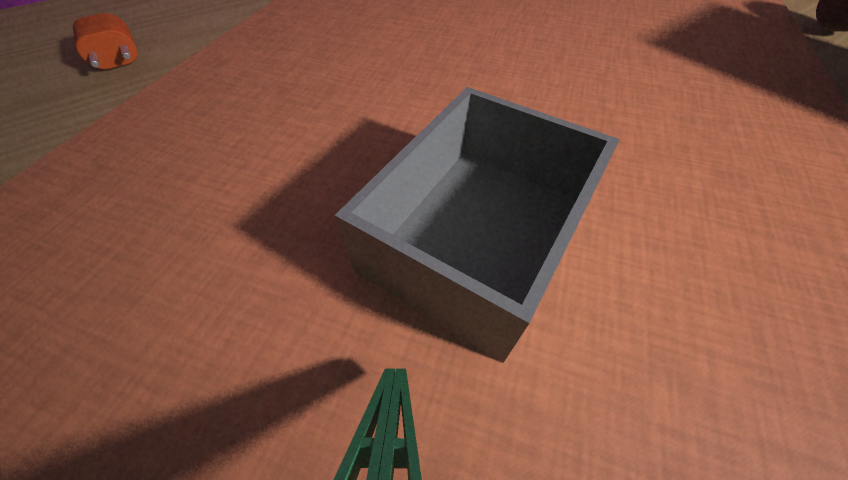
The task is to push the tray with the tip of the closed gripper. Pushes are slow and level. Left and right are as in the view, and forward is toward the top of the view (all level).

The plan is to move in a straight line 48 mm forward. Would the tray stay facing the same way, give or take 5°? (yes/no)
no
